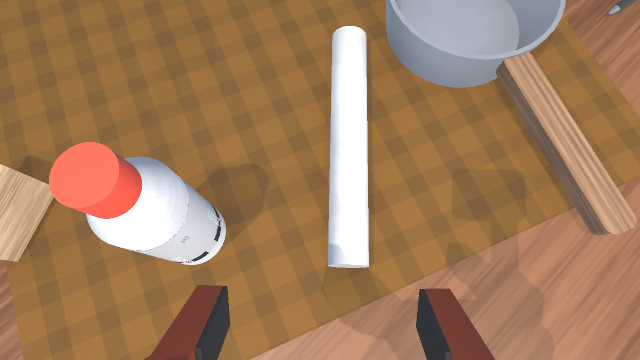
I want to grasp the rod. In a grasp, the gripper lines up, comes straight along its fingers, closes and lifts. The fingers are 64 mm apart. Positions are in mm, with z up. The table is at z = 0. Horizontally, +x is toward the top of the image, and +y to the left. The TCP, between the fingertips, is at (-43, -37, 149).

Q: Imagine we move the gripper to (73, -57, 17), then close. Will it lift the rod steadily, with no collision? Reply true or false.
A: true

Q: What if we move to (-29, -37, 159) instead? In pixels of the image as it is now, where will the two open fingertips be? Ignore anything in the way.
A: (224, 259) and (419, 262)

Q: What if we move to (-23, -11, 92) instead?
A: (207, 261) and (335, 263)

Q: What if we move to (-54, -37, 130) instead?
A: (239, 333) and (407, 335)

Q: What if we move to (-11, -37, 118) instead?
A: (250, 228) and (395, 230)

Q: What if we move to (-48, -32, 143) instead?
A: (217, 318) and (398, 321)
